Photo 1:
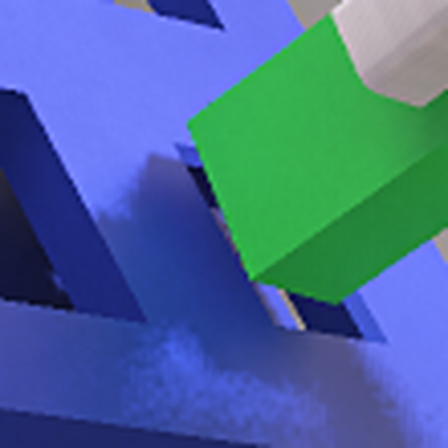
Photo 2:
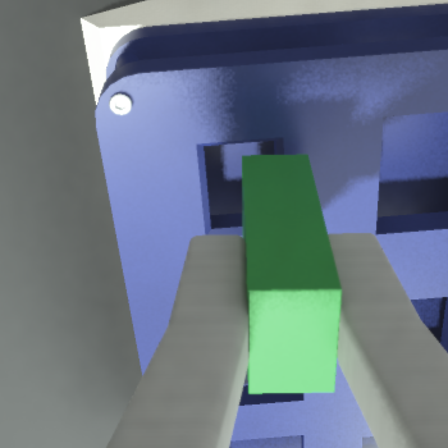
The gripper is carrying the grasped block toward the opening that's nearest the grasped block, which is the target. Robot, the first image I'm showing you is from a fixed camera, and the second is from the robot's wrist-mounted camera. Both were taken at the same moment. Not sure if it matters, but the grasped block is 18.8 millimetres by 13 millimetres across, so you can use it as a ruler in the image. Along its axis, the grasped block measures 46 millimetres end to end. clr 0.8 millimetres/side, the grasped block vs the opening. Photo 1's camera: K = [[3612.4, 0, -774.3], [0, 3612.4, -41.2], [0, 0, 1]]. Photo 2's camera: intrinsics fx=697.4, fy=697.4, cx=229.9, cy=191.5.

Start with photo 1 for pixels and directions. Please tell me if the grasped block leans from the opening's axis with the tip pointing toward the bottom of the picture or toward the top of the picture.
up
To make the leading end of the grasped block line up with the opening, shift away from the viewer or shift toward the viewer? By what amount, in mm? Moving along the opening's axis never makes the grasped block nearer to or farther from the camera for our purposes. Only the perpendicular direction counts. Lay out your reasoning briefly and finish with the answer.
Photo 1: tip at (259, 213), opening at (280, 243)
Photo 2: tip at (274, 196), opening at (242, 189)
Let g be the gap along the axis, d the offset away from photo 1's camera, and s the offset downward in photo 1
s ≈ -3.5 mm
In photo 1 it looks 0.5 mm out along the axis: 0.9 g + 0.44 d = 0.5
In photo 2 it looks 6.1 mm across the axis (right is positive): -0.88 d - 0.48 s = 6.1
Solving: g = 3.0 mm, d = -5.0 mm
Answer: away, 5.0 mm
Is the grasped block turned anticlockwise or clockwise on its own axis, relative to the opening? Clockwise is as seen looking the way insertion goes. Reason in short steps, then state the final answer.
Across its tip, its midline runs from (227, 136) to (292, 293)
Matched to the opening, that would run from (224, 135) to (295, 294)
So it's rolled about 3° clockwise
Answer: clockwise
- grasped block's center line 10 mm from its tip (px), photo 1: (334, 159)
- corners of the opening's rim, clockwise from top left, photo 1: (187, 154), (282, 174), (375, 332), (278, 315)
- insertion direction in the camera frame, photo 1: [-0.51, 0.66, 0.56]
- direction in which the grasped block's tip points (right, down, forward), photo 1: [-0.57, 0.57, 0.59]
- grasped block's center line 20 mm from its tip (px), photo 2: (280, 248)
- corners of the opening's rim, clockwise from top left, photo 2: (203, 149), (277, 143), (279, 227), (211, 232)
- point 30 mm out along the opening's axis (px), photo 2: (254, 284)
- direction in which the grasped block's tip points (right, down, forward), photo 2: [0.00, -0.46, 0.89]
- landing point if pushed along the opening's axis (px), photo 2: (272, 188)
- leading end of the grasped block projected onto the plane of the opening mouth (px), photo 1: (238, 233)
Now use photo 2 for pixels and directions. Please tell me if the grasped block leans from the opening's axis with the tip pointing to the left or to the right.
right
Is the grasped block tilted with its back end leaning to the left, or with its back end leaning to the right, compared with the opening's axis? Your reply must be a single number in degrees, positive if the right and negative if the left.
-2
